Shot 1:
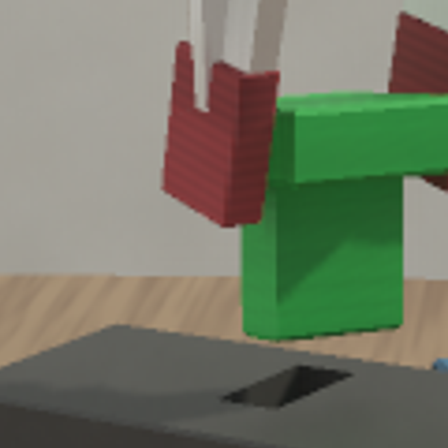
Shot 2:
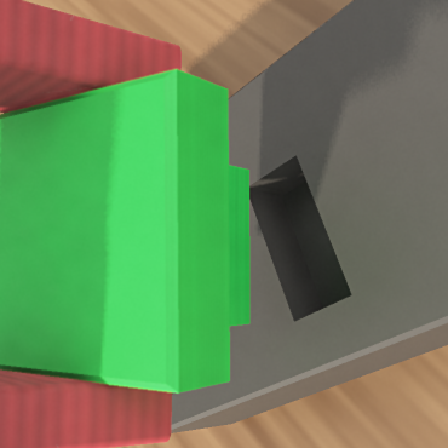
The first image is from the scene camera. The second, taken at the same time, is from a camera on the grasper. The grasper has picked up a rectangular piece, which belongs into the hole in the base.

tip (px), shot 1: (322, 333)
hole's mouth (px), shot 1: (287, 386)
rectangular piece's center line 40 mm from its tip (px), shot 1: (320, 102)
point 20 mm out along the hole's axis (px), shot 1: (287, 276)
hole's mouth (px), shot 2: (295, 238)
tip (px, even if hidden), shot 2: (226, 248)
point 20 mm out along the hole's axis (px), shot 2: (224, 226)
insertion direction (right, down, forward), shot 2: [0.73, 0.04, 0.68]
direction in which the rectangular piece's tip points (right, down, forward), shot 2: [0.66, -0.01, 0.75]
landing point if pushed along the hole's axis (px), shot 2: (262, 253)
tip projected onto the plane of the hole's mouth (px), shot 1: (322, 393)
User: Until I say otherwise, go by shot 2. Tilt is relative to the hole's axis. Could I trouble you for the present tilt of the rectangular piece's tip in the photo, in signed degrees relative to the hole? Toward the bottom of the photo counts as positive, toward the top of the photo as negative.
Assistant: -2°
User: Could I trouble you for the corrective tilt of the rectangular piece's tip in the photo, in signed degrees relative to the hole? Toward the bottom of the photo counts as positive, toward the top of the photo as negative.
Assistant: +2°
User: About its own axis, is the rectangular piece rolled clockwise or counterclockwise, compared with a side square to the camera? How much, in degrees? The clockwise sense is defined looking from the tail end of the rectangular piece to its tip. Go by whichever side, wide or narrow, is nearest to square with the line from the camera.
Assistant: counterclockwise, 5 degrees
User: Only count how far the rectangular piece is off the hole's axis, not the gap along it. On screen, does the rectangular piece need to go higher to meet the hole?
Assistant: Yes
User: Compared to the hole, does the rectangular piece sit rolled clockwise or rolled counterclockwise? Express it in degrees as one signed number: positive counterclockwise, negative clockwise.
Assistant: -24
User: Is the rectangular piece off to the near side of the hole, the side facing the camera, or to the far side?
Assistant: far
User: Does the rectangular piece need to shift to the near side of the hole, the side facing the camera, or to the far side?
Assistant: near
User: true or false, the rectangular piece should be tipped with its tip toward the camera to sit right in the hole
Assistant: true
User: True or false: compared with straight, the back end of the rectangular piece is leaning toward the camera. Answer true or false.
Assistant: true
